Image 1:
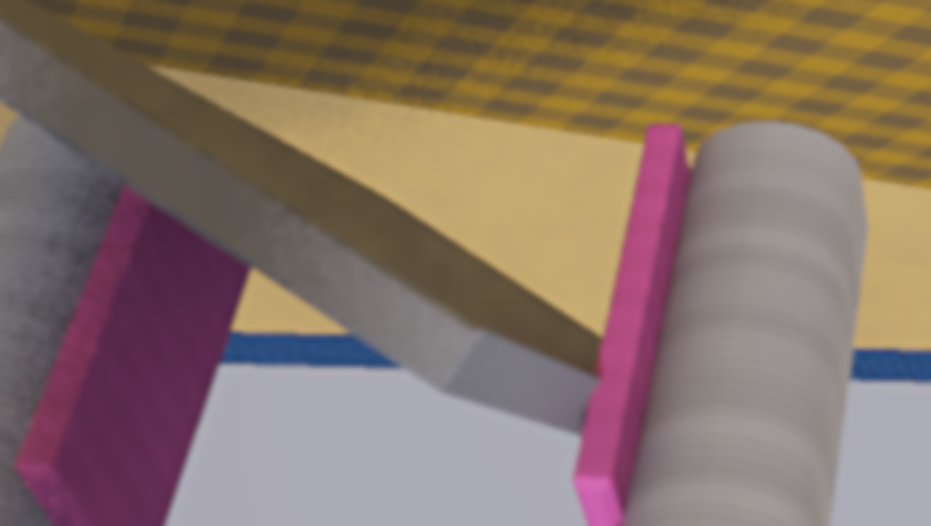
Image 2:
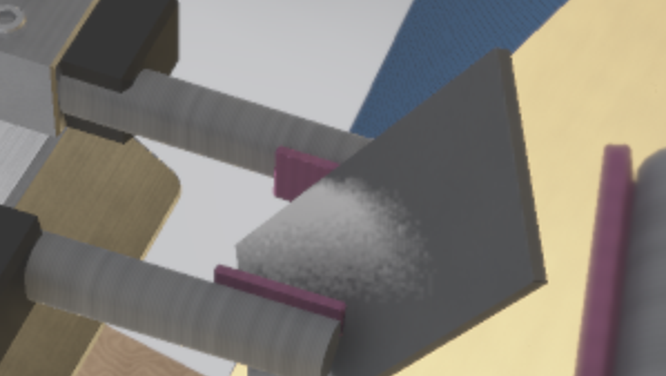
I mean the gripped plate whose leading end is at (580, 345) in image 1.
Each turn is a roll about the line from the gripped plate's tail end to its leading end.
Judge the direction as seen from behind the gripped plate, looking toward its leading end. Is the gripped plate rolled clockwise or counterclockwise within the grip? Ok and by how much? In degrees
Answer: Clockwise, 30.6°
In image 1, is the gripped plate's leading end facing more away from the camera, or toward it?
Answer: Away
